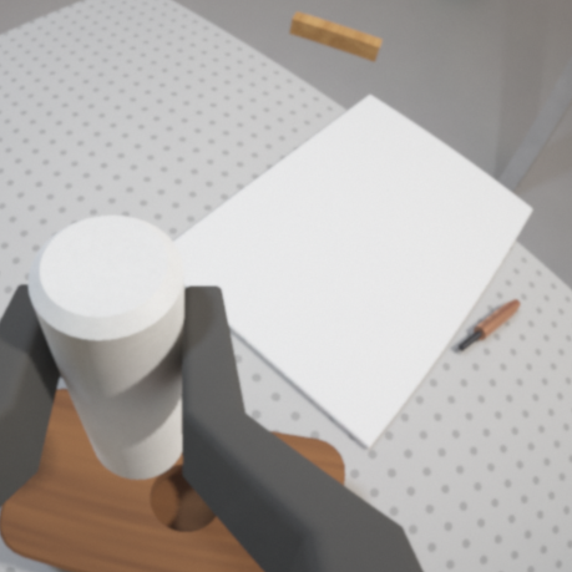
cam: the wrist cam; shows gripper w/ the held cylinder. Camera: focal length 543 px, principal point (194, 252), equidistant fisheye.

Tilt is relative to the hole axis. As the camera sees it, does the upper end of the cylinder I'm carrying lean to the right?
No

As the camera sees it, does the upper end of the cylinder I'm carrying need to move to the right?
Yes

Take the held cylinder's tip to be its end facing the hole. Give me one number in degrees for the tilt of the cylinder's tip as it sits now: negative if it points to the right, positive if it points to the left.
-2°

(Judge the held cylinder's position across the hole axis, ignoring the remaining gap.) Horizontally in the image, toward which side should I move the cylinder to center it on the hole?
The right.

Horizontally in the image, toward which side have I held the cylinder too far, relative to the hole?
The left.

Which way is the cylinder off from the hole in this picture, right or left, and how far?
Left, 12.0 mm

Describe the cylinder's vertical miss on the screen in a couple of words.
Too far up

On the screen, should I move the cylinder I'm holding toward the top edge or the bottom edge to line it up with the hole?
bottom

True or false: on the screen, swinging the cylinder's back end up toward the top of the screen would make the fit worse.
True

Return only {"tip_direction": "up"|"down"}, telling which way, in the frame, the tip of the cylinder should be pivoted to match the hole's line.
{"tip_direction": "up"}

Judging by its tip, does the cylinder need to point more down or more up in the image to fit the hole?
up
